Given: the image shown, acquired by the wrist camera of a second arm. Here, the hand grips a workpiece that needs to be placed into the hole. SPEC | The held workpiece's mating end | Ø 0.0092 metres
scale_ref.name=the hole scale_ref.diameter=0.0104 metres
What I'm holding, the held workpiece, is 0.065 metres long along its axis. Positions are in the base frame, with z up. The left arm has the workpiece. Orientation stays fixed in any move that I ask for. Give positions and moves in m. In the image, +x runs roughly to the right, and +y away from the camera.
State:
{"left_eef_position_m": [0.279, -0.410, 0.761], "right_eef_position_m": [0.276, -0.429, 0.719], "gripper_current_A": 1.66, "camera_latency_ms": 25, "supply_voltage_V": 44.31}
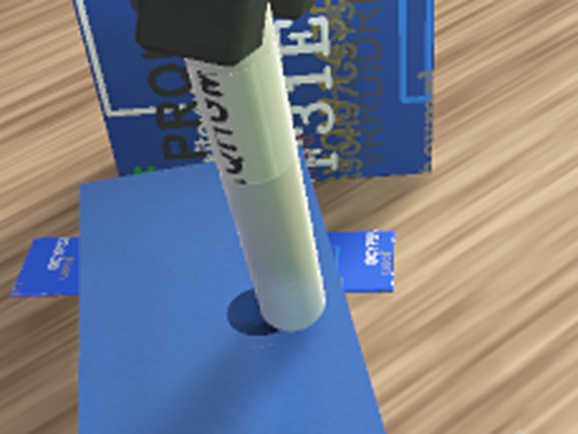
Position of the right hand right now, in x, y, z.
[0.276, -0.429, 0.719]
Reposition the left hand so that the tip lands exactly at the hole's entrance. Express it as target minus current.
[-0.004, 0.002, -0.001]
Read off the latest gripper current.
1.66 A
